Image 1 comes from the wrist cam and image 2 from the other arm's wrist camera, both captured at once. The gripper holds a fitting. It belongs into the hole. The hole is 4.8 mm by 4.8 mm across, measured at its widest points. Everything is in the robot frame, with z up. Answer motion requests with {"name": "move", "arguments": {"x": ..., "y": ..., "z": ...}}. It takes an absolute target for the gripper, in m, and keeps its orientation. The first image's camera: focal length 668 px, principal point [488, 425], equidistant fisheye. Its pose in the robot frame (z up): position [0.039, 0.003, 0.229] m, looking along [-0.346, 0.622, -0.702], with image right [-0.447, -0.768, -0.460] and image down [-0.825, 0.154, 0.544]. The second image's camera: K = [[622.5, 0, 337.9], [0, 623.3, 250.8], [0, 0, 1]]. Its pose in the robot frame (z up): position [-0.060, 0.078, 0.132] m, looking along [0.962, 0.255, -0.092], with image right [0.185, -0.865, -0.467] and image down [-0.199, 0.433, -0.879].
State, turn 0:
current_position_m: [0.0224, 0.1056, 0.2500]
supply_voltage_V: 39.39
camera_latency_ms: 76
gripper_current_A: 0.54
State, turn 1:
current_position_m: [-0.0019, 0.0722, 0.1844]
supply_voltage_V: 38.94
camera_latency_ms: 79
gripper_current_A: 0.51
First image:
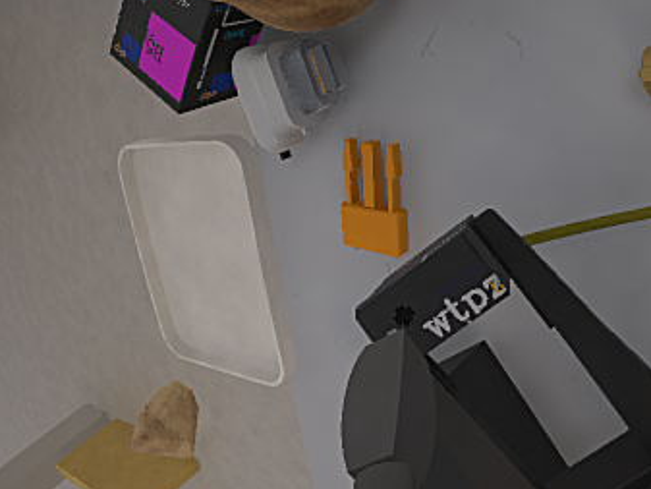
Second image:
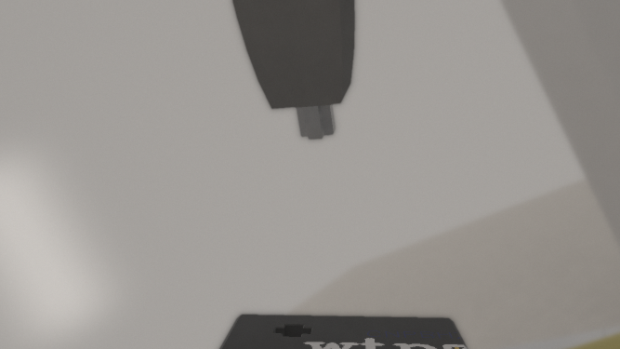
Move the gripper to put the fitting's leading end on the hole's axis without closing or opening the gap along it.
{"name": "move", "arguments": {"x": -0.0027, "y": 0.0749, "z": 0.1859}}
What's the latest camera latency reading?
79 ms
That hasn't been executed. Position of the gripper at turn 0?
[0.0224, 0.1056, 0.2500]
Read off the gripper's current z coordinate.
0.1844 m
